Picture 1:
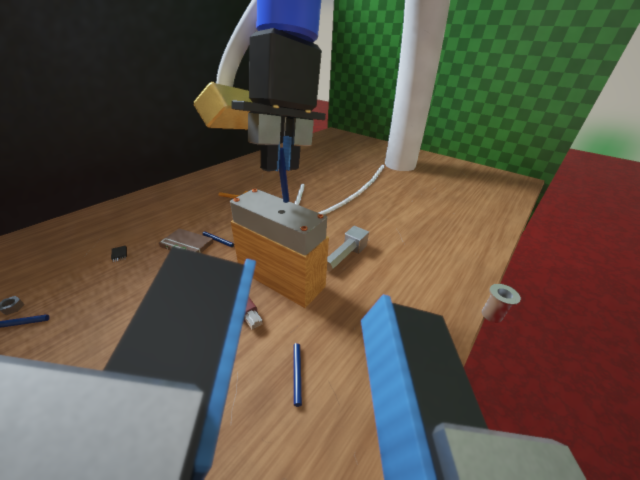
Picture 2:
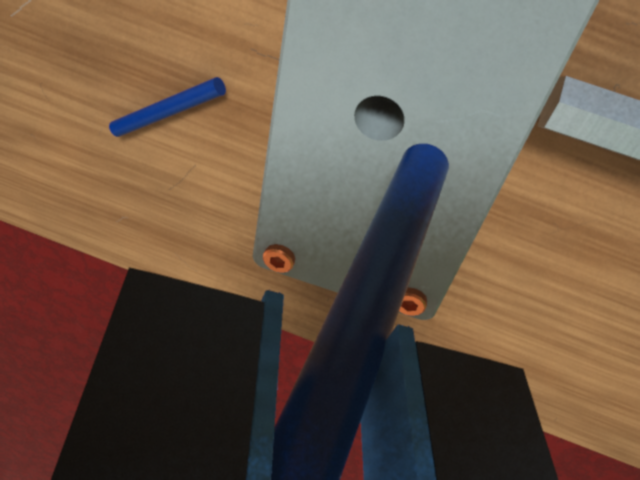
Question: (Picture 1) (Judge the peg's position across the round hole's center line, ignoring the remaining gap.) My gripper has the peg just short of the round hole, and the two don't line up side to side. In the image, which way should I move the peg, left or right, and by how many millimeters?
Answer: Left, 5.0 mm
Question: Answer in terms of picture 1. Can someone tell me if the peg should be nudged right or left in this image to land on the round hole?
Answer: It should be nudged left.
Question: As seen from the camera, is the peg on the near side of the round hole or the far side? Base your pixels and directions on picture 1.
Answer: far
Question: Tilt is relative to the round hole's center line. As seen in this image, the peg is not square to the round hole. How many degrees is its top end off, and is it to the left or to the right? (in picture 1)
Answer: 4.2 degrees, to the left
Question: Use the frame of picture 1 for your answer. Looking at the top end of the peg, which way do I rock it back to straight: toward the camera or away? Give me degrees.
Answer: Away from the camera, 3.1°
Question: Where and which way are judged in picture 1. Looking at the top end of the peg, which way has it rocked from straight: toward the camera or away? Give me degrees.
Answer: Toward the camera, 3.1°
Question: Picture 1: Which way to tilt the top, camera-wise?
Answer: Away from the camera.
